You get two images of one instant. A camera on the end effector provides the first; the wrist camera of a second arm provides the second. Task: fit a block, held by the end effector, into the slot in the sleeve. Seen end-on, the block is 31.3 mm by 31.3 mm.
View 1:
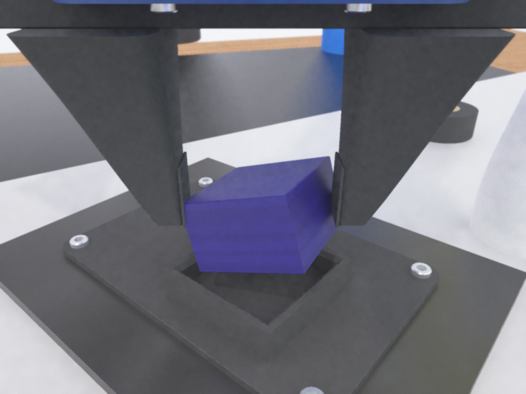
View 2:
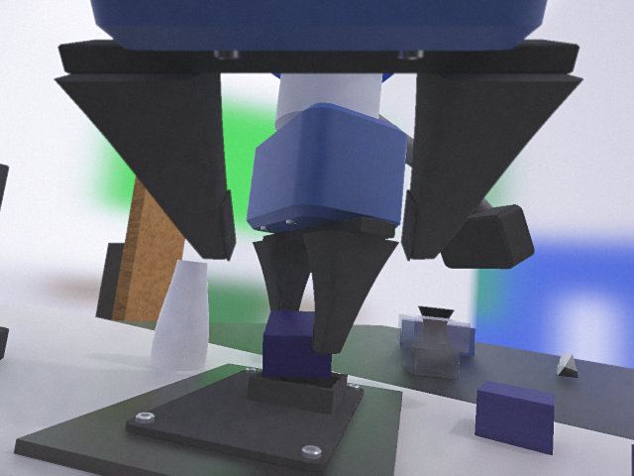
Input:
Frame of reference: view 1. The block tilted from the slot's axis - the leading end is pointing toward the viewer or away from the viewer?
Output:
toward
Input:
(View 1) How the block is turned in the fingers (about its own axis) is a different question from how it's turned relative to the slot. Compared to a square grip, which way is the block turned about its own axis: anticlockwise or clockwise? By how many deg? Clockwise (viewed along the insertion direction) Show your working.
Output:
Across its leading end, its midline runs from (229, 246) to (325, 245)
Square in the fingers, that would run from (221, 257) to (328, 233)
So it's rolled about 27° clockwise
So: clockwise, 27 degrees
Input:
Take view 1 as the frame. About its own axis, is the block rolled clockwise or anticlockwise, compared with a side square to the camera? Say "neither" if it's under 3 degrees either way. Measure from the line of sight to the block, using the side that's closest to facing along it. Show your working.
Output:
Across its leading end, its midline runs from (229, 246) to (325, 245)
Square to the camera, that would run from (221, 259) to (327, 232)
So it's rolled about 31° clockwise
So: clockwise
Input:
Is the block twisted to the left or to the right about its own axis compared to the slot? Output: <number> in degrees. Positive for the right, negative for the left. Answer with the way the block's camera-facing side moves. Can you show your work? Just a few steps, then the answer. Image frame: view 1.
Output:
Across its leading end, its midline runs from (229, 246) to (325, 245)
Matched to the slot, that would run from (236, 240) to (319, 251)
So it's rolled about 14° to the right
So: 14
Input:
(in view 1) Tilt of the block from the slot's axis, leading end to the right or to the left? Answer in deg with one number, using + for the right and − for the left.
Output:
14
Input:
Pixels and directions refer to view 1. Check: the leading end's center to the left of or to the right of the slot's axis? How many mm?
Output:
right, 4.3 mm
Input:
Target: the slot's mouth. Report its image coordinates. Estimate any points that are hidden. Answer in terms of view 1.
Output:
(259, 263)
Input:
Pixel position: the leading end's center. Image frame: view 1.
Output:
(274, 245)
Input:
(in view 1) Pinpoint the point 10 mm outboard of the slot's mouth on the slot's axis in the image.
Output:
(259, 234)
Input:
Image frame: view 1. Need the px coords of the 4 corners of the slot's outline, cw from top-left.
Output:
(179, 268), (253, 222), (337, 259), (267, 320)
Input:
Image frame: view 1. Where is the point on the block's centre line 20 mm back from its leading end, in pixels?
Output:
(257, 180)
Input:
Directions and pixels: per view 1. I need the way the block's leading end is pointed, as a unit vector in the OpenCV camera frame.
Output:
[0.24, 0.93, 0.29]
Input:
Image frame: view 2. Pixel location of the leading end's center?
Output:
(298, 361)
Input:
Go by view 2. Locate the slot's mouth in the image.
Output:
(301, 375)
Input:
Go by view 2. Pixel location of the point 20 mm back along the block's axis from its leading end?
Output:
(299, 323)
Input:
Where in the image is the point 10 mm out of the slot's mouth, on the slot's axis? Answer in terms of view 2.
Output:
(304, 354)
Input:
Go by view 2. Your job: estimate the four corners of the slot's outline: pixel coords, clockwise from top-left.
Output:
(258, 376), (280, 365), (340, 374), (327, 388)
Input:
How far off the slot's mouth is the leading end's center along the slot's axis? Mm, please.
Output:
5.7 mm
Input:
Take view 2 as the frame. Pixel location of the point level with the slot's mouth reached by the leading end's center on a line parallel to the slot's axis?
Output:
(296, 373)
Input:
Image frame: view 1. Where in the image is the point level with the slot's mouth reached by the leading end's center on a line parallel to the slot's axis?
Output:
(274, 262)
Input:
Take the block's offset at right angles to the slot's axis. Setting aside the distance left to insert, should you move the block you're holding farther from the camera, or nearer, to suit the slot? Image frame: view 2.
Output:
Nearer
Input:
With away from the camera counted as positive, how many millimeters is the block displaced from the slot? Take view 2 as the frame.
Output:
3.5 mm
